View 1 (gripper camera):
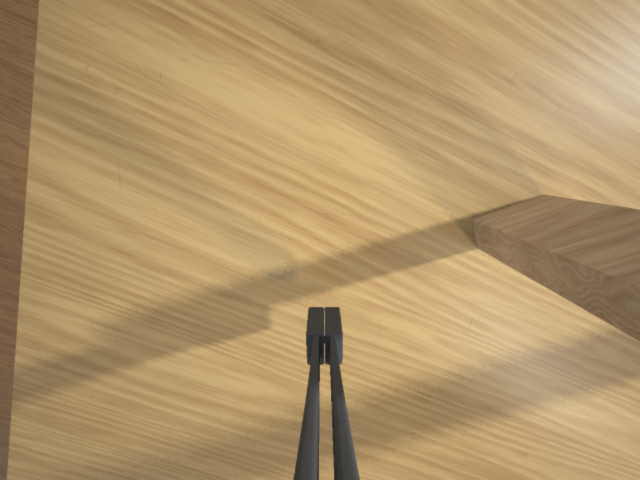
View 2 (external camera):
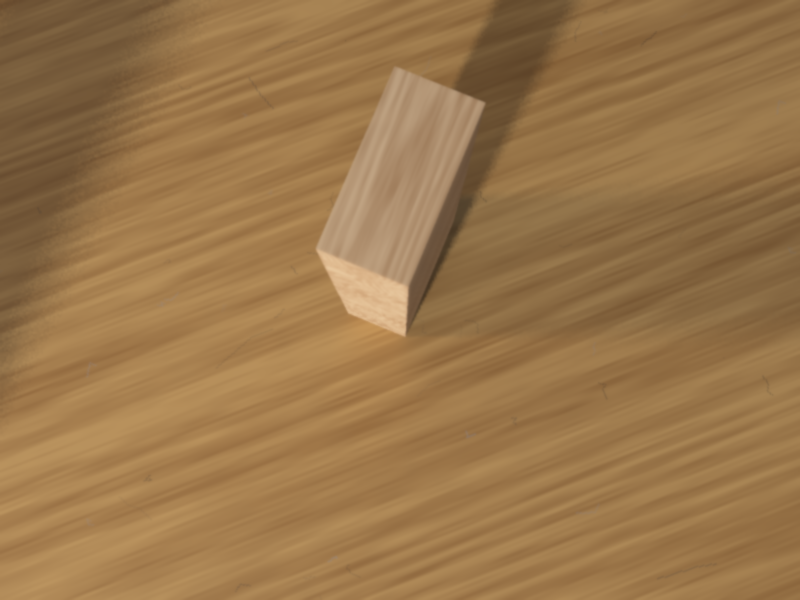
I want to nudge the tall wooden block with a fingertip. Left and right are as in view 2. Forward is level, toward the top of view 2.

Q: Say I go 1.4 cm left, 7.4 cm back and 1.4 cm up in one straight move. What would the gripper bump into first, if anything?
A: Nothing
